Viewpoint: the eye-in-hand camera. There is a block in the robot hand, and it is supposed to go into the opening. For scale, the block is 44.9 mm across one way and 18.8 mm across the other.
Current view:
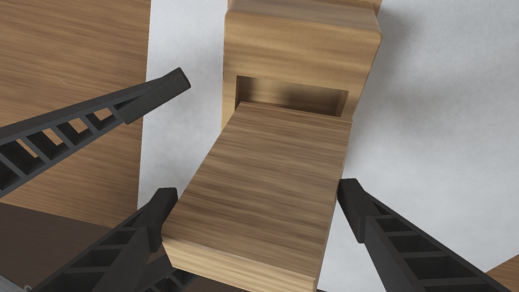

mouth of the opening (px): (289, 103)
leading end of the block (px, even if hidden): (294, 127)
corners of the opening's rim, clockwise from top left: (236, 75), (349, 90), (336, 128), (234, 114)
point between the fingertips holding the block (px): (257, 193)
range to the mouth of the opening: 15.3 cm
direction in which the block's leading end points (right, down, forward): [0.32, -0.65, 0.68]
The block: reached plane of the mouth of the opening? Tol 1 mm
no
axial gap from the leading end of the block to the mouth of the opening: 13.5 mm
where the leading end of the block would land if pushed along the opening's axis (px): (294, 107)
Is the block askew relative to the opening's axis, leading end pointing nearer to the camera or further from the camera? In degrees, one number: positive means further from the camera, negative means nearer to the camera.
+1
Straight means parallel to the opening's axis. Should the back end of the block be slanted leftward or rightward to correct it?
It should be slanted rightward.
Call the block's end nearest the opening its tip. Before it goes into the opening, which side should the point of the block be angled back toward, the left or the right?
It should be angled back toward the left.
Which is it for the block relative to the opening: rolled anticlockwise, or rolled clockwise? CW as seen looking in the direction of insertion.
anticlockwise
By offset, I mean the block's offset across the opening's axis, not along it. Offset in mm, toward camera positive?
-2.2 mm
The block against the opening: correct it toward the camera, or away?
toward the camera
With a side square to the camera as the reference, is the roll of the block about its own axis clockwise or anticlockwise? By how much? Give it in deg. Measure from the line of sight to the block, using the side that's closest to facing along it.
anticlockwise, 16 degrees
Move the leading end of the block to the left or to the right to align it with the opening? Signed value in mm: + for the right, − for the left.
-2.6
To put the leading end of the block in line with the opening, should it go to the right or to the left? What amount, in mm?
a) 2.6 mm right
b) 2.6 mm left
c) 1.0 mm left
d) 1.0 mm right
b
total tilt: 14 degrees
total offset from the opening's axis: 3.4 mm
